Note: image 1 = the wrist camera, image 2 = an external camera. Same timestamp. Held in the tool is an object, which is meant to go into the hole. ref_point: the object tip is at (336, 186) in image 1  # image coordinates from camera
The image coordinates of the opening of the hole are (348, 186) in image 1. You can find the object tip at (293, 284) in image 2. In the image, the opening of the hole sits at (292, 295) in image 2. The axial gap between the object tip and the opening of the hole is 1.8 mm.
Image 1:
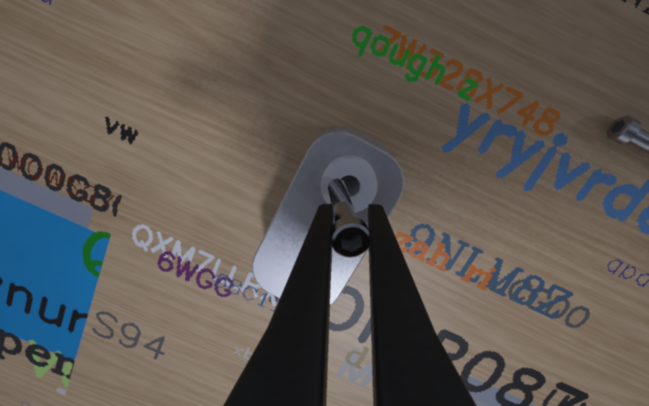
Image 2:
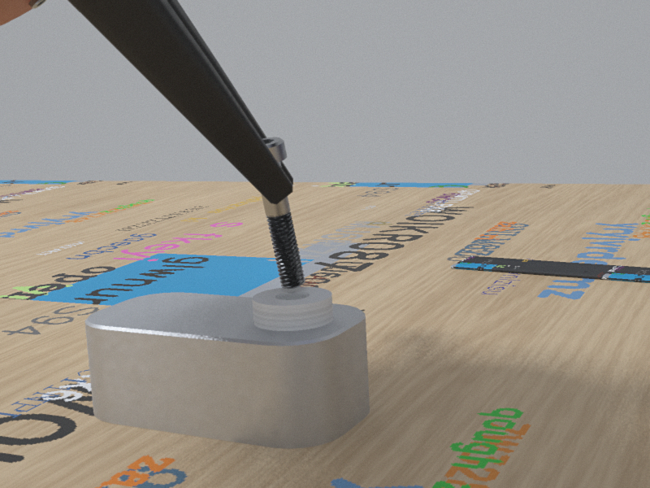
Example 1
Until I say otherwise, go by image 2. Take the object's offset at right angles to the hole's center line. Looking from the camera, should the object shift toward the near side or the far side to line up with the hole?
Near side
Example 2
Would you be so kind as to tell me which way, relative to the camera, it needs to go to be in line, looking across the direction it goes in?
Toward the camera
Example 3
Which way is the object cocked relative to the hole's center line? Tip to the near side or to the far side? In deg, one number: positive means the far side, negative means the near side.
+8
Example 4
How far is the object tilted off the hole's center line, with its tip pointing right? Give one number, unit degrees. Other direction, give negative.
+8
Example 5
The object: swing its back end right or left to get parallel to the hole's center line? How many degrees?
8° right
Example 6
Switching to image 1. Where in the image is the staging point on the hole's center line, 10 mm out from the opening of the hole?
(348, 194)
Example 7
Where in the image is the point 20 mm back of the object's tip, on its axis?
(344, 214)
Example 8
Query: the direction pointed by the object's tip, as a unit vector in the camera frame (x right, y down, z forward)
[-0.06, -0.42, 0.90]
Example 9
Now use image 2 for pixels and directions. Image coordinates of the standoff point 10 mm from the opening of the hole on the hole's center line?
(289, 253)
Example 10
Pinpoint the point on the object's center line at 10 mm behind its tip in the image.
(285, 244)
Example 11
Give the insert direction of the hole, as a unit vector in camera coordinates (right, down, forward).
[0.05, 0.98, 0.18]
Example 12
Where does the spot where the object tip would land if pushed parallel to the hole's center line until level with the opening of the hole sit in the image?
(293, 291)
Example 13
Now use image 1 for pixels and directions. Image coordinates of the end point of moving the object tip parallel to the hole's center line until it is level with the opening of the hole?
(337, 185)
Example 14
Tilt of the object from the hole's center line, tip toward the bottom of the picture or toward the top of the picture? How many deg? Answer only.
8° up
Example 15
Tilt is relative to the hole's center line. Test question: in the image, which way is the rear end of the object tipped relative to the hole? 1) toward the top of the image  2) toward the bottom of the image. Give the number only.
2
